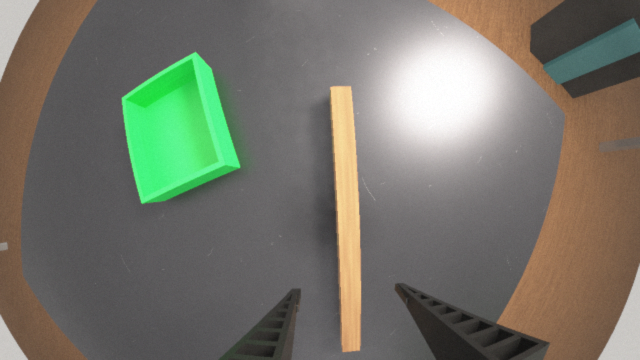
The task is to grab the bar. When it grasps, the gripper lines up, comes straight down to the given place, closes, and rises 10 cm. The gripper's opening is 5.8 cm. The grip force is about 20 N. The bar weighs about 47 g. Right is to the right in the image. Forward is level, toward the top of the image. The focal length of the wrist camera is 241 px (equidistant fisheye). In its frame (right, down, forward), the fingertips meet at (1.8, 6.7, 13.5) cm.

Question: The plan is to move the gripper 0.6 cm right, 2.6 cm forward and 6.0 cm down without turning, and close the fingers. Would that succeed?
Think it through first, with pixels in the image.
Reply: Open fingertips: (312, 230) and (381, 228)
Their height above the table: 0.6 cm
Way in: clear.
The fingers overlap it by 1.5 cm from their tips.
Width at the pads: 1.5 cm
Once gripped, the pads press on it head-on.
Weight: about 47 g
Center of mass: (347, 230), 0.1 cm horizontally from the middle of where it's gripped
The pads can hold that.
Answer: Yes
